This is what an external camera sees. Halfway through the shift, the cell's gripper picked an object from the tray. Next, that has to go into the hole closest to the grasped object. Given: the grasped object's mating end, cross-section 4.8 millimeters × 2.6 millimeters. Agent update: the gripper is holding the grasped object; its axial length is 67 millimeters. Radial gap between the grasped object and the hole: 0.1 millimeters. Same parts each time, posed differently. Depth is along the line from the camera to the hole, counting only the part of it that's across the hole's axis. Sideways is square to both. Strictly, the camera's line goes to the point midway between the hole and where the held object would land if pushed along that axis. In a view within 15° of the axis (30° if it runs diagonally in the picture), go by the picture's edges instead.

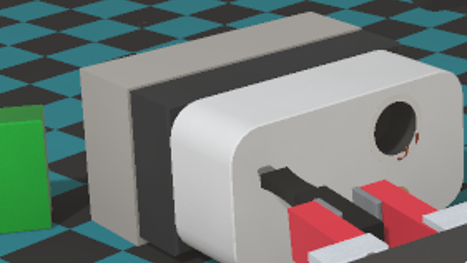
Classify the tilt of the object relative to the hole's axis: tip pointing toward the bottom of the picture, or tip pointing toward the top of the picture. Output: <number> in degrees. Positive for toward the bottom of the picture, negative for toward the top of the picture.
-5
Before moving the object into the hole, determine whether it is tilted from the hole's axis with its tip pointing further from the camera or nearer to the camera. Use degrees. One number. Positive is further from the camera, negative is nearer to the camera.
9
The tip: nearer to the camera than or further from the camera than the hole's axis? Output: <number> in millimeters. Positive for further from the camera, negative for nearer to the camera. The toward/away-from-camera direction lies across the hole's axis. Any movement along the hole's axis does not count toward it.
-2
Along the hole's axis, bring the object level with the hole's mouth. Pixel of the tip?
(260, 169)
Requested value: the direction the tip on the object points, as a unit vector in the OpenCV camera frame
[-0.55, -0.18, 0.82]

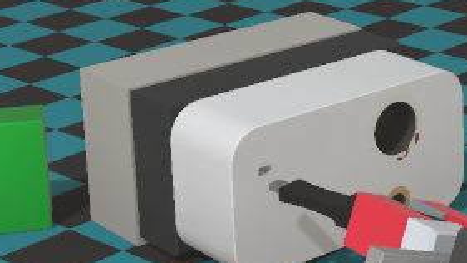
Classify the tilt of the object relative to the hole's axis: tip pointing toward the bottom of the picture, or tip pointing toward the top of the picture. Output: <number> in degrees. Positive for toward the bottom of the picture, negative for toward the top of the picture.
5
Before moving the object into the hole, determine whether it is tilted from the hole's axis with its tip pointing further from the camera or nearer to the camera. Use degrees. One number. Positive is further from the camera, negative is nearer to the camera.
-6
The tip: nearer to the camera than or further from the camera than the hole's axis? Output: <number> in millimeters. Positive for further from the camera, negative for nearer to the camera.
2
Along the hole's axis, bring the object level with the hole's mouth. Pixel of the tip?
(264, 180)
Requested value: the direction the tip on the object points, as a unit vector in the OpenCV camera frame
[-0.78, -0.14, 0.62]

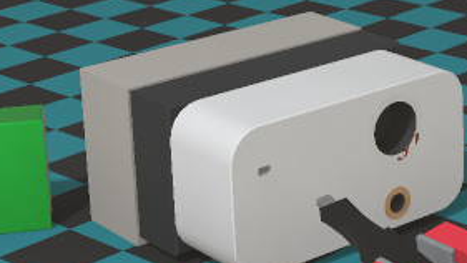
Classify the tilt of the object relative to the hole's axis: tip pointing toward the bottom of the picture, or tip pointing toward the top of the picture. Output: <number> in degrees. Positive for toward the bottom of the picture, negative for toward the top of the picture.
-10
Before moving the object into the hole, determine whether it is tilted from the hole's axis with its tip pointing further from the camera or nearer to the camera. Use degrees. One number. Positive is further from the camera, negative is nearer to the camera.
5
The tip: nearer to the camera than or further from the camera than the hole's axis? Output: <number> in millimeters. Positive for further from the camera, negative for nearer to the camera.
1
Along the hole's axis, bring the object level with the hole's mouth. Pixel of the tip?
(266, 173)
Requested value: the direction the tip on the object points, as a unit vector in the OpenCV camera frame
[-0.55, -0.28, 0.78]

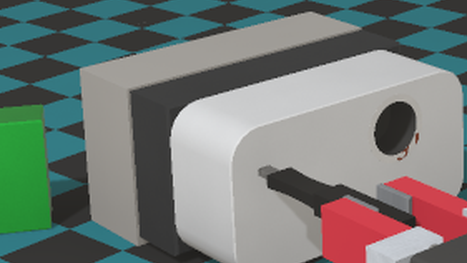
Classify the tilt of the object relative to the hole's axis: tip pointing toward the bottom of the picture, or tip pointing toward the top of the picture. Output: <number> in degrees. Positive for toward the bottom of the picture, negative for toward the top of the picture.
0
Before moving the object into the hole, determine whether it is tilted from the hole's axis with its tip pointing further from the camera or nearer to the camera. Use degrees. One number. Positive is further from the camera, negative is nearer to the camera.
0
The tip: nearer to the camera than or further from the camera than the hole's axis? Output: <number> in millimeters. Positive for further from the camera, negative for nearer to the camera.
0
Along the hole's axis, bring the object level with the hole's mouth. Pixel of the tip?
(264, 170)
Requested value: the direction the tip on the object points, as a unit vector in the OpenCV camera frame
[-0.68, -0.17, 0.71]

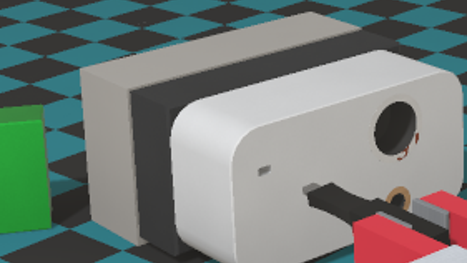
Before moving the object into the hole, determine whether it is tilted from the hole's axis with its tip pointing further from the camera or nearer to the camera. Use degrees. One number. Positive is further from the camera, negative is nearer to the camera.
6
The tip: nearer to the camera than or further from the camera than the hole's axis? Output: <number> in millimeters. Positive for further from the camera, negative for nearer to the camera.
5
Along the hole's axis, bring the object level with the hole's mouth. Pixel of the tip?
(276, 173)
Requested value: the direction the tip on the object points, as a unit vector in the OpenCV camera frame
[-0.62, -0.14, 0.77]
